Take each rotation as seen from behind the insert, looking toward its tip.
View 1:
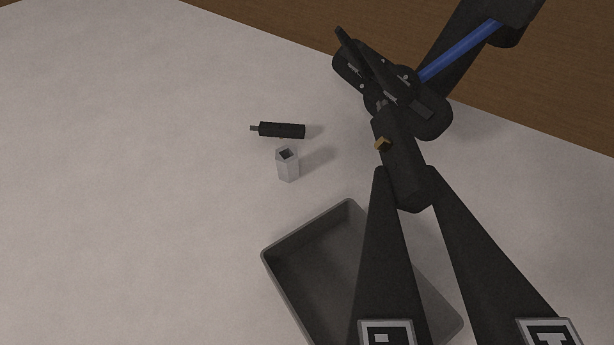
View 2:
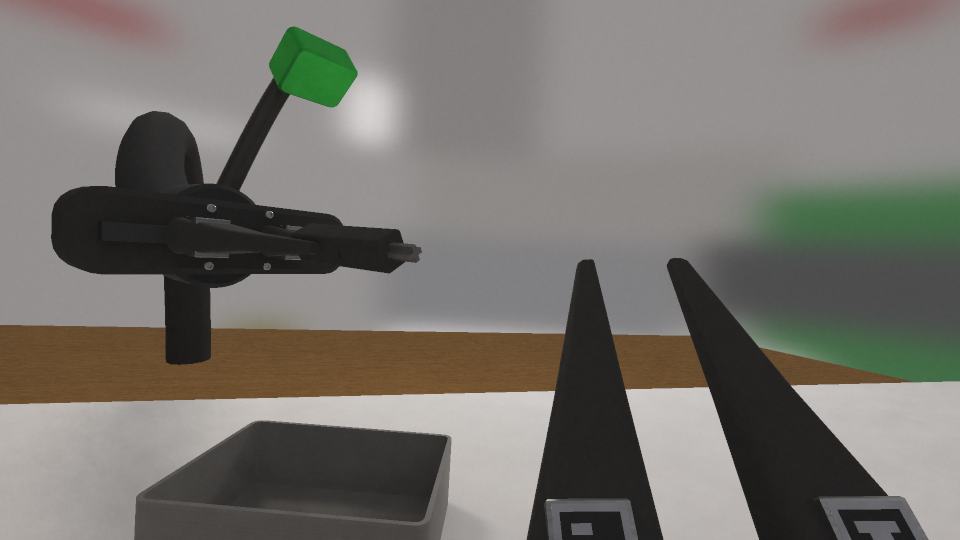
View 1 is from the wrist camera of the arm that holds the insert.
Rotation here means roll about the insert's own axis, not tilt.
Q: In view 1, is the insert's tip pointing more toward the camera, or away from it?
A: Away
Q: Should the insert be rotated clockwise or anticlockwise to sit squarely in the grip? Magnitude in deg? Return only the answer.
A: Anticlockwise, 30 degrees
